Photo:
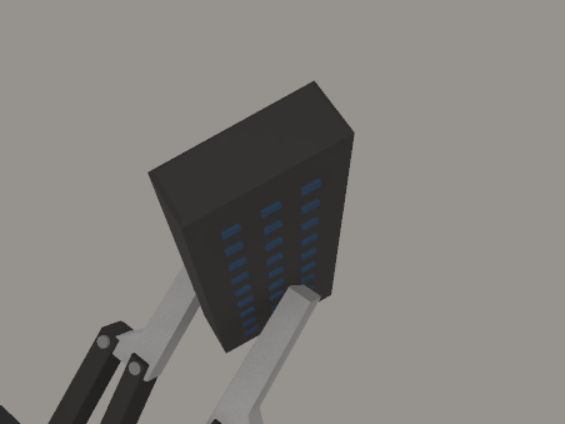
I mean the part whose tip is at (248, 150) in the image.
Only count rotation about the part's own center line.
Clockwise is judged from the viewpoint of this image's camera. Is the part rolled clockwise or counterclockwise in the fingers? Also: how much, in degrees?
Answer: clockwise, 23°
